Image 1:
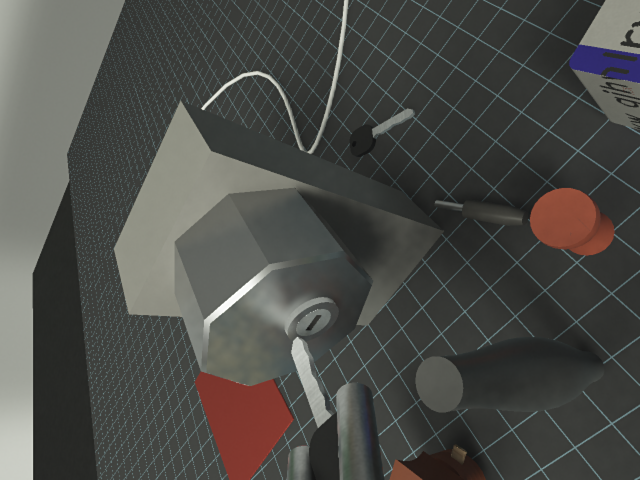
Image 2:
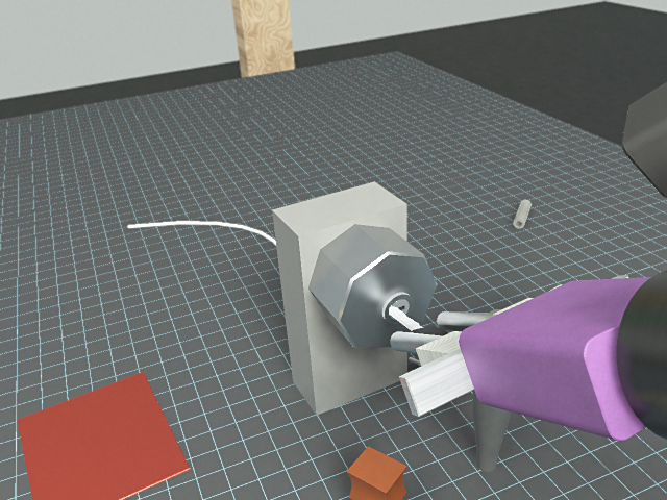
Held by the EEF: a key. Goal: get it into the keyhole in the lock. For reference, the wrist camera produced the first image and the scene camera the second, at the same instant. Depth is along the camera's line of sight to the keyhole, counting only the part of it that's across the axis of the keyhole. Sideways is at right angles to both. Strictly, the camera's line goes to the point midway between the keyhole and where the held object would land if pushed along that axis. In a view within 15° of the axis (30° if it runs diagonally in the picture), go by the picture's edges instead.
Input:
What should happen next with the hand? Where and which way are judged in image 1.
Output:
Tilt the key's rear end 6 deg to the right and 6 deg away from the viewer, pivoting on its tip. Turn it 9 deg anticlockwise, as seen from its rear end. Shift the key 7 mm to the right and 1 mm toward the viewer. Then push it straight in.

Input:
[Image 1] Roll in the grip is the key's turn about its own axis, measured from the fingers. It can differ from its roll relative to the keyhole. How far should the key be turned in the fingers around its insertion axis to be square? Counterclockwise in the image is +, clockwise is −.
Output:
12°

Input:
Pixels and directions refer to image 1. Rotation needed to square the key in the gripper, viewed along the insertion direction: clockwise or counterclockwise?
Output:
Counterclockwise
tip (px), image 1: (297, 339)
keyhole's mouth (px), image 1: (313, 322)
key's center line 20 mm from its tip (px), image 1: (317, 392)
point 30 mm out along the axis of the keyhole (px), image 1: (360, 400)
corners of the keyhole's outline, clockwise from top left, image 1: (316, 314), (322, 315), (310, 330), (305, 330)
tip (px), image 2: (391, 308)
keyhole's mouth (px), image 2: (399, 309)
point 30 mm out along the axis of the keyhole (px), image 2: (430, 338)
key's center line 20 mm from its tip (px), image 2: (410, 323)
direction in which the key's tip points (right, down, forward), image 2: [-0.42, -0.30, 0.86]
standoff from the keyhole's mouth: 2 mm
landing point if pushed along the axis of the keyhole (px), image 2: (389, 306)
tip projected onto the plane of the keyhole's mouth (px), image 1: (295, 335)

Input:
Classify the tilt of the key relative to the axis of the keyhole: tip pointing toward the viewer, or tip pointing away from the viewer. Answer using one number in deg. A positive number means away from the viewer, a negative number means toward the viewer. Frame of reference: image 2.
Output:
8

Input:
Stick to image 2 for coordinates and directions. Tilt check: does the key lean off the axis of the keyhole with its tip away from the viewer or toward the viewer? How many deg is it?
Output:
away, 8 deg
